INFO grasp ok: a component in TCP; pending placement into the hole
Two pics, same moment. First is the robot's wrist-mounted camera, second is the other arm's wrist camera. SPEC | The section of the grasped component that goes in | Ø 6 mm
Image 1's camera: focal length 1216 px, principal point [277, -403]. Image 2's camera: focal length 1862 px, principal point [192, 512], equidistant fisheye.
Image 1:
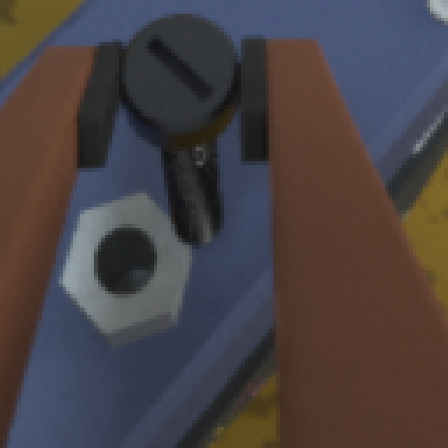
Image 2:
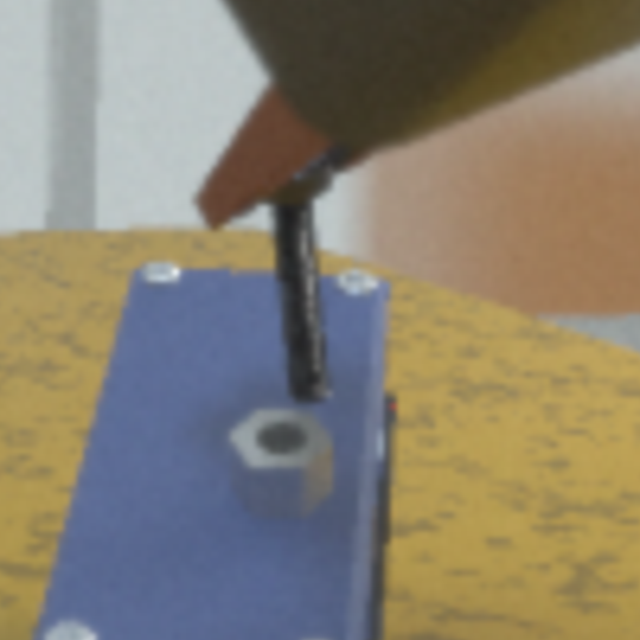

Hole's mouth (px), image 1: [125, 260]
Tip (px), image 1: [197, 219]
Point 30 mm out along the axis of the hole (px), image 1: [99, 188]
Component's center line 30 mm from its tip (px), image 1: [183, 101]
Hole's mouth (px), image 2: [281, 438]
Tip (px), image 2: [309, 394]
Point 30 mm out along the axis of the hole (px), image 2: [280, 254]
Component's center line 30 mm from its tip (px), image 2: [291, 202]
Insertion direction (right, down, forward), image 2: [0.03, 0.76, 0.65]
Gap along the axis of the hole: 1.6 mm
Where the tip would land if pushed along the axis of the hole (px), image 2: [309, 403]
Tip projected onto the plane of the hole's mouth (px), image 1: [198, 222]

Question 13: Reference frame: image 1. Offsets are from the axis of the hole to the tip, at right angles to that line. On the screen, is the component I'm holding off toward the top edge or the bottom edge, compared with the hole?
top

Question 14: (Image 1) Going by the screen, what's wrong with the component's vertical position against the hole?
It's high

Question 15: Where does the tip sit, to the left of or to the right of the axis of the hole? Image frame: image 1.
Right

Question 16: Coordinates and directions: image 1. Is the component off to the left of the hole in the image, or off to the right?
It's off to the right.

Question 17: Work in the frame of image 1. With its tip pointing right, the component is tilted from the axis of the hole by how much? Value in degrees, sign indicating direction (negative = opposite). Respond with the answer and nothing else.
+1

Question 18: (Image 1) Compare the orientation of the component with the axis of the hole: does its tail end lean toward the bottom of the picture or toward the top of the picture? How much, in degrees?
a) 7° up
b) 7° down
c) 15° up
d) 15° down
a

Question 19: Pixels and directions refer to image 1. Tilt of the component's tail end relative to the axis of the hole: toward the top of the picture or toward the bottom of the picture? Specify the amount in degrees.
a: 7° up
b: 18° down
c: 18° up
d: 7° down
a
